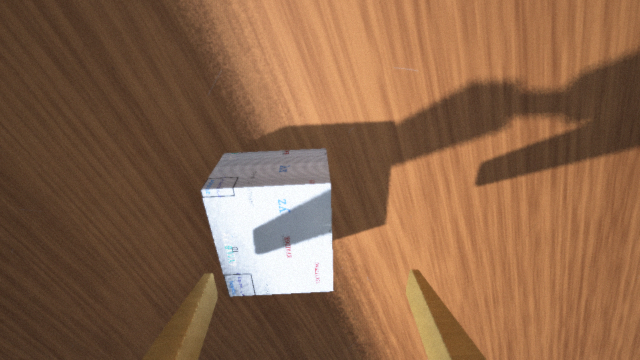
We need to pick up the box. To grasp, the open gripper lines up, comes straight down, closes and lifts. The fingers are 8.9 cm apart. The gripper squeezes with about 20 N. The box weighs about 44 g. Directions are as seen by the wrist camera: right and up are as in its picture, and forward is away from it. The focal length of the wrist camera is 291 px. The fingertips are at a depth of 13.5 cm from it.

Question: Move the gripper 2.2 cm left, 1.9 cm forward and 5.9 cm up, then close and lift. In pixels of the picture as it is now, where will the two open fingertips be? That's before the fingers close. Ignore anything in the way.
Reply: (186, 157) and (355, 156)

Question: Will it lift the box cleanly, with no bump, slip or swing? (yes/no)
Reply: yes

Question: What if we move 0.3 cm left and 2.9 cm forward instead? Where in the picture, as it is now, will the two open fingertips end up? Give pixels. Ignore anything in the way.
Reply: (228, 265) and (387, 262)

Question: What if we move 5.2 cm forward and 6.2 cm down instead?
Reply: (244, 351) and (383, 347)

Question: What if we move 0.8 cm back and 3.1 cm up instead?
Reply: (208, 217) and (413, 214)

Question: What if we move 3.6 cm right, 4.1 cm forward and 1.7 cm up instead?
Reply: (300, 230) and (446, 228)

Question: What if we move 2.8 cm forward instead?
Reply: (233, 266) and (392, 262)

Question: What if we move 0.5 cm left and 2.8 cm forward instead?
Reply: (224, 265) and (383, 262)

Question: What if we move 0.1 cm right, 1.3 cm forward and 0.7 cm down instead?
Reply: (227, 287) and (402, 284)
